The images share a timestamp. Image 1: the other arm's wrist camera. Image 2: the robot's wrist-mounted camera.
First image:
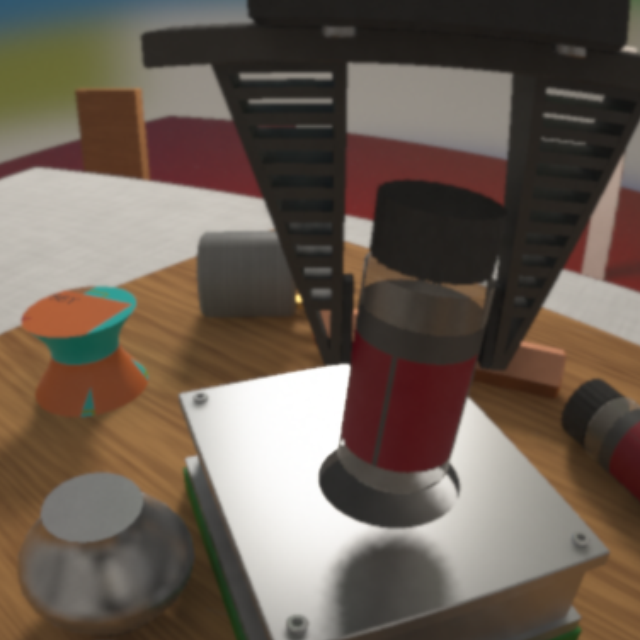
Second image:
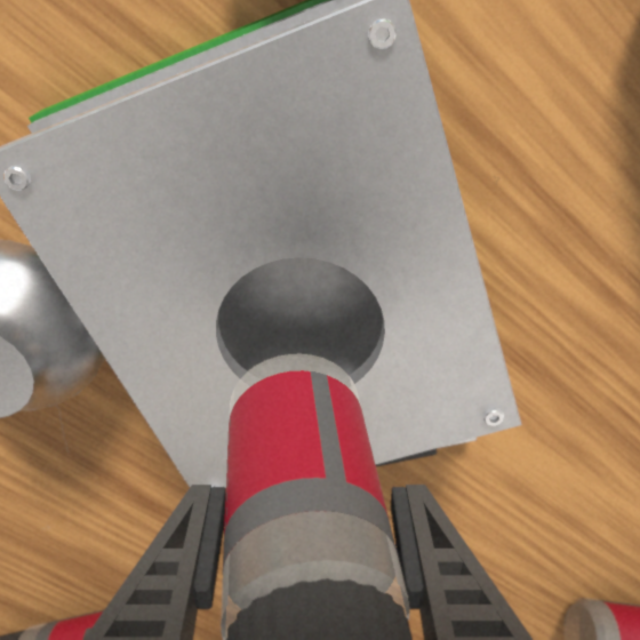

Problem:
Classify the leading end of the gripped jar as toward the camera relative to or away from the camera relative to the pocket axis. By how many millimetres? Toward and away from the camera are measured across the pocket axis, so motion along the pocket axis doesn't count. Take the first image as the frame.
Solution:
Toward, 8.2 mm
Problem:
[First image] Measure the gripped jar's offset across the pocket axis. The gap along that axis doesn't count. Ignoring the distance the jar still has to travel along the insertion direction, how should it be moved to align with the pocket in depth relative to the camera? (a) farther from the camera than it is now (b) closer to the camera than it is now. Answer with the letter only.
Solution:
a
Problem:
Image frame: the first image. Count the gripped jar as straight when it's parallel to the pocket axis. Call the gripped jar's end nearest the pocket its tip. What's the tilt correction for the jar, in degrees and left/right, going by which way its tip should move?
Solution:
5° right
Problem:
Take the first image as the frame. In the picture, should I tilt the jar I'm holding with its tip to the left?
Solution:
No
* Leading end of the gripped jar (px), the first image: (391, 462)
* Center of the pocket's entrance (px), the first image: (389, 478)
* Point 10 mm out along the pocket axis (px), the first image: (393, 445)
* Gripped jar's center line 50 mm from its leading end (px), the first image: (434, 248)
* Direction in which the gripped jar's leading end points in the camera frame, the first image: [-0.05, 0.80, 0.60]
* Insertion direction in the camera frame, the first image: [0.03, 0.80, 0.59]
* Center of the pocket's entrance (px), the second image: (300, 333)
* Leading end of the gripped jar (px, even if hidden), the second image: (293, 400)
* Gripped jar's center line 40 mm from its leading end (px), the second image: (312, 583)
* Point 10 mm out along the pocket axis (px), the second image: (299, 362)
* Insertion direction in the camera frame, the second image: [0.00, -0.49, 0.87]
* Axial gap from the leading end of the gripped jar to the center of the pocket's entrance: 11.4 mm
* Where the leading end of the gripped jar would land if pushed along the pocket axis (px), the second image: (295, 366)
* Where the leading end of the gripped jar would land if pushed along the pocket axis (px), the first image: (386, 501)
